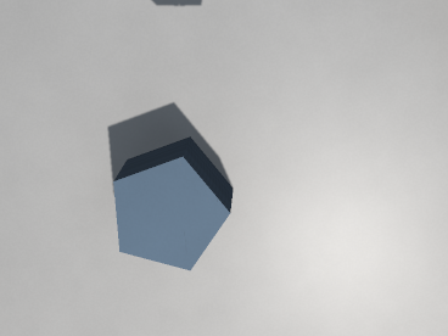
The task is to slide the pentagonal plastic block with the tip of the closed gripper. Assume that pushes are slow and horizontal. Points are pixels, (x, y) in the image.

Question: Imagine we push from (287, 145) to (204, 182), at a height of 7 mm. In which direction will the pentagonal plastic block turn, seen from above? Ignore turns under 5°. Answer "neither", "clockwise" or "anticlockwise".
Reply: neither
